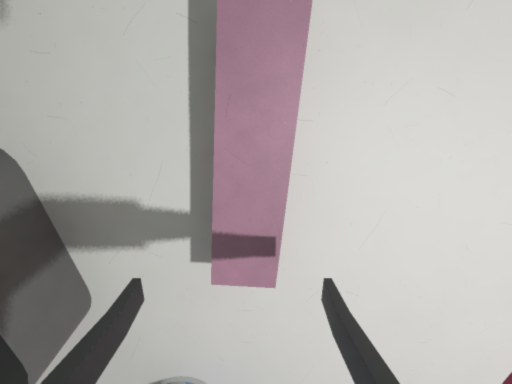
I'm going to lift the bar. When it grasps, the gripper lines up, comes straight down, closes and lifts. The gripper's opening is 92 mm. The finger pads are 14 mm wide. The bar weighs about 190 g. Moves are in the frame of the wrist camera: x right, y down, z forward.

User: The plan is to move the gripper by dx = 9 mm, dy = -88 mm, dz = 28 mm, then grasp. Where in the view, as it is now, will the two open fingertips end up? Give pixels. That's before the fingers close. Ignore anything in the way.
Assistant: [176, 129] and [325, 130]

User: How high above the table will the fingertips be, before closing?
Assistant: 10 mm

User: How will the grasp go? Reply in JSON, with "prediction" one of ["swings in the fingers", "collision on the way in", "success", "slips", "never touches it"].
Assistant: {"prediction": "success"}

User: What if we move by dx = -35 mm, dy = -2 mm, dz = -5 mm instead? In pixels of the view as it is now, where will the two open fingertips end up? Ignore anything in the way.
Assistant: [66, 289] and [253, 289]

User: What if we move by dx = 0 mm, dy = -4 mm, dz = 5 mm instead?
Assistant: [146, 277] and [319, 277]

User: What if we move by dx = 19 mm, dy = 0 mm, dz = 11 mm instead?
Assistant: [186, 281] and [352, 281]

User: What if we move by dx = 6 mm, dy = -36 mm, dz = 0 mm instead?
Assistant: [153, 219] and [333, 219]

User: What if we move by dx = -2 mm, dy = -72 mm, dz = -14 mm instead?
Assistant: [126, 143] and [325, 144]

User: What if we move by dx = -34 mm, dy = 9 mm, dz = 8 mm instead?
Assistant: [85, 301] and [255, 301]
